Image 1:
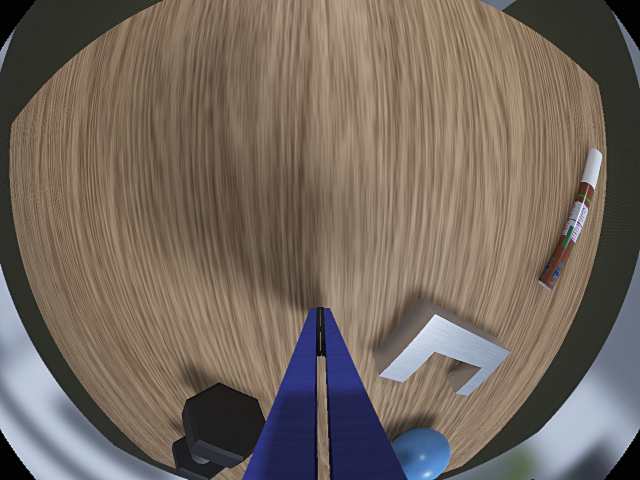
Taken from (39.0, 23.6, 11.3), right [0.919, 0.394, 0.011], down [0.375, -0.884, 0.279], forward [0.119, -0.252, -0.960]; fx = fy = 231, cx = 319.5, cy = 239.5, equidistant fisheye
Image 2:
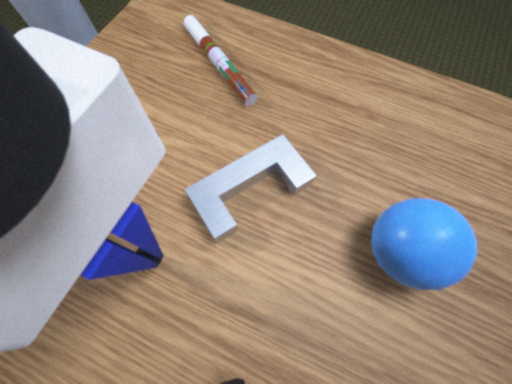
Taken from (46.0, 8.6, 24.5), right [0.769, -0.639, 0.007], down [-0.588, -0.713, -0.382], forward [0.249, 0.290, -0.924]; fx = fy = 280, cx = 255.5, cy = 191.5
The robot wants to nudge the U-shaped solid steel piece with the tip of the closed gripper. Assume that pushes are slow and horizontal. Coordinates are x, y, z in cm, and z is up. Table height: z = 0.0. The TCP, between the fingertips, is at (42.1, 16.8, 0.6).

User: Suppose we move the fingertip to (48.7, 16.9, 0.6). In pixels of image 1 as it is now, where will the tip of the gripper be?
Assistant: (415, 341)

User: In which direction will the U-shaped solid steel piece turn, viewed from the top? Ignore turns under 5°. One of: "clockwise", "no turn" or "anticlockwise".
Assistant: no turn
